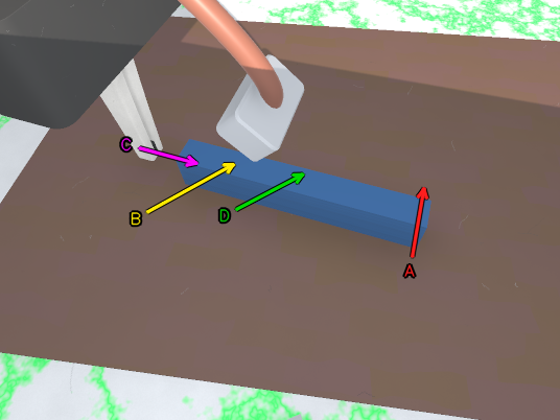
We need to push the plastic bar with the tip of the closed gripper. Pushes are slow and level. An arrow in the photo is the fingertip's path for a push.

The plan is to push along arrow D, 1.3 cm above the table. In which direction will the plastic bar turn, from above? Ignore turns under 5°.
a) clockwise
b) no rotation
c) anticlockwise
a

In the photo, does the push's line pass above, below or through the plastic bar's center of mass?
Above it

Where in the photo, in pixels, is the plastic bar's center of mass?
(298, 191)
